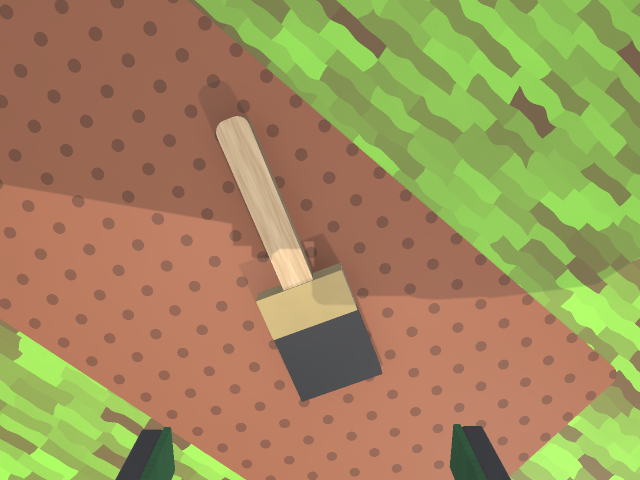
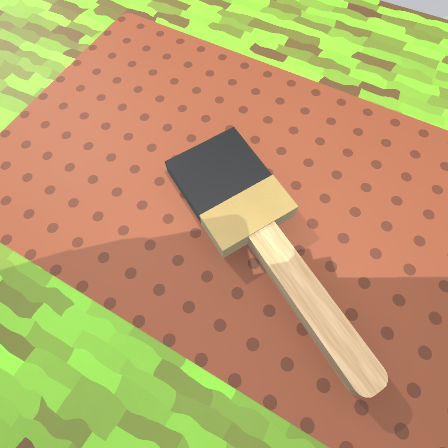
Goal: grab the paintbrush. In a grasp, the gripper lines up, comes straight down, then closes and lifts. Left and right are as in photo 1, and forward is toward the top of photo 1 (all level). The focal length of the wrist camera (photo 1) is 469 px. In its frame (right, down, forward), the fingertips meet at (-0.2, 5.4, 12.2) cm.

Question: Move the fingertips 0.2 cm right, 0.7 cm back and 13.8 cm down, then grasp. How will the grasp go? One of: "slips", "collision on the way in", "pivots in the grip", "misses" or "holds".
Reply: misses

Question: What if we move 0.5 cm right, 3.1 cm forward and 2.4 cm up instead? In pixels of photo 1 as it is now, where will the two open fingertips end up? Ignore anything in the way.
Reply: (149, 395) and (522, 391)

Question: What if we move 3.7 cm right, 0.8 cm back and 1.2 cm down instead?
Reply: (315, 442) and (561, 439)

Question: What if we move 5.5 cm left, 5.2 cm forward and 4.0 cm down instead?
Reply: (16, 219) and (250, 218)
